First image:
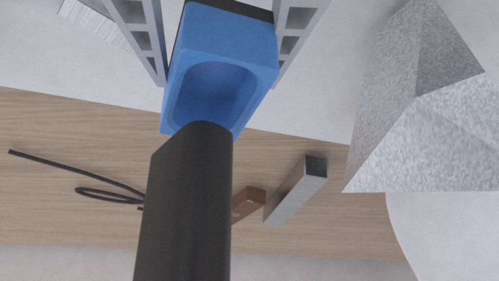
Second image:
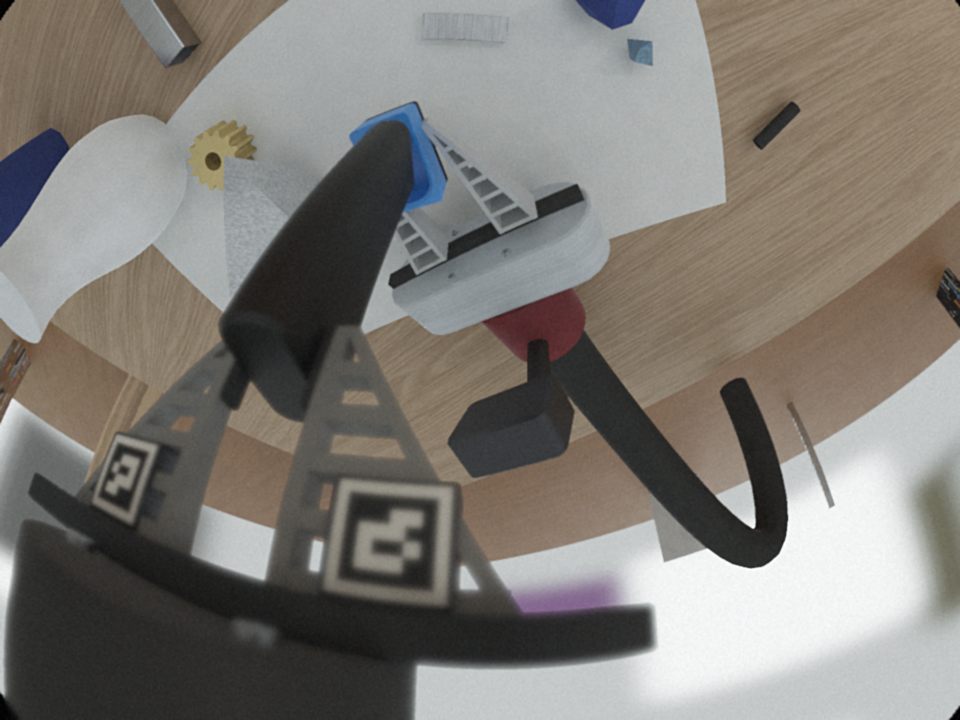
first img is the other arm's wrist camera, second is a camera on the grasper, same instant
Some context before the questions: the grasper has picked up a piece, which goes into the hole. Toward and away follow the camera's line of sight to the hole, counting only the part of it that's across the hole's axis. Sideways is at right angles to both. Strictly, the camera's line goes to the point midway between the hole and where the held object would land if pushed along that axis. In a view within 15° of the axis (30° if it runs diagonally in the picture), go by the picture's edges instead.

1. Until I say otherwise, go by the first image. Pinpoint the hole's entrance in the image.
(211, 107)

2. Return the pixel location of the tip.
(190, 144)

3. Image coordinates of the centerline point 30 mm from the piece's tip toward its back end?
(181, 242)

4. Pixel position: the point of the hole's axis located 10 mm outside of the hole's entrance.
(210, 134)

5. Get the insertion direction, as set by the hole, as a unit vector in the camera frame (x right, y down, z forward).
[-0.01, -0.87, 0.49]

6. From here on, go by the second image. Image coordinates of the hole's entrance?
(396, 167)

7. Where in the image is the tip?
(393, 158)

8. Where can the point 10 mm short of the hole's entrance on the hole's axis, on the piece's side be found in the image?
(390, 176)

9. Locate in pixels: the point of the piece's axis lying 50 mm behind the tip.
(355, 219)

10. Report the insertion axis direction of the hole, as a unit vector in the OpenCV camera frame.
[0.03, -0.77, 0.63]

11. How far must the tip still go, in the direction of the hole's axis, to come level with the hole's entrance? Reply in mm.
10.7 mm

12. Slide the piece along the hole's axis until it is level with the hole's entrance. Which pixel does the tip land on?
(399, 149)

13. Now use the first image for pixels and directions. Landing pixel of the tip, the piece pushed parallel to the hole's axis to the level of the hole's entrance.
(192, 116)

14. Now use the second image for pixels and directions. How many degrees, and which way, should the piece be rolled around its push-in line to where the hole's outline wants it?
17° counterclockwise.

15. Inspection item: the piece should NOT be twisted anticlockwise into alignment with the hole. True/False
False

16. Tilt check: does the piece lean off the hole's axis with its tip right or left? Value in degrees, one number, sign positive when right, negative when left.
0

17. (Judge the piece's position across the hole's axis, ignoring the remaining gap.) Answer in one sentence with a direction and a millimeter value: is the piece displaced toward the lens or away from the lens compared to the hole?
It is displaced 7.9 mm toward the lens.

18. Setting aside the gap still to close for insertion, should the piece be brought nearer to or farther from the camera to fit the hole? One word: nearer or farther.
farther

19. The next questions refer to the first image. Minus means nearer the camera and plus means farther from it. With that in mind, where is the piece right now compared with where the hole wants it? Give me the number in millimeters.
+6.1 mm

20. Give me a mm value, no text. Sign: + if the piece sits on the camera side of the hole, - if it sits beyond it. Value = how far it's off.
-6.1
